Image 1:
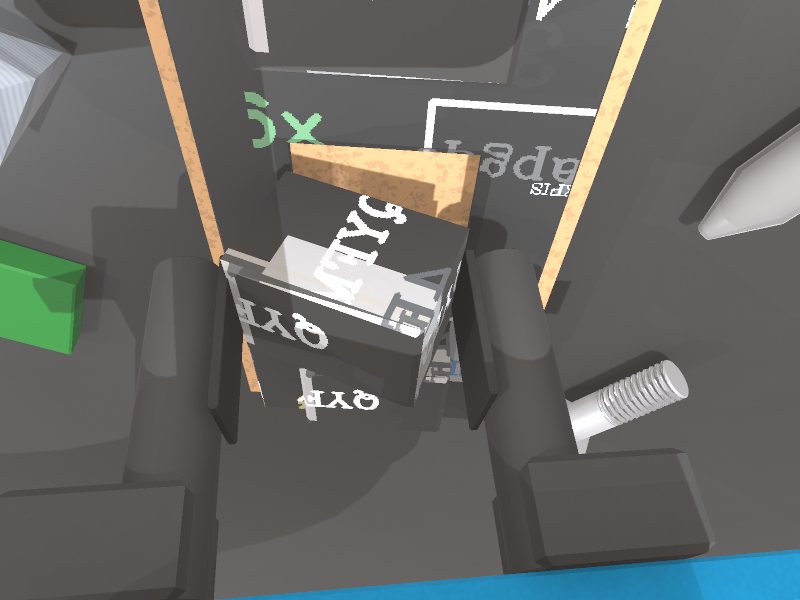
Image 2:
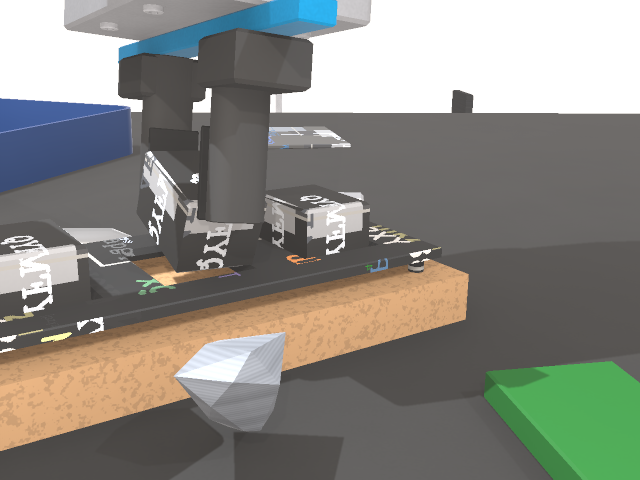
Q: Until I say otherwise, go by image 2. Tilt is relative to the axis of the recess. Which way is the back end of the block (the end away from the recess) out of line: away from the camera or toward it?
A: Toward it
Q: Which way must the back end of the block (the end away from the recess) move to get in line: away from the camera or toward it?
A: Away from the camera
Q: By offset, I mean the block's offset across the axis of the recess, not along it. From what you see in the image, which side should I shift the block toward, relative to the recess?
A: The left
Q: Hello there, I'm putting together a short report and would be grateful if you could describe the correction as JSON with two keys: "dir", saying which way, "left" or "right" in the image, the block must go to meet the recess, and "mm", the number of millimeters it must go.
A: {"dir": "left", "mm": 2.5}
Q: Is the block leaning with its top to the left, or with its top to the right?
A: Top to the right
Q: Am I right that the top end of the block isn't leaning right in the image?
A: No
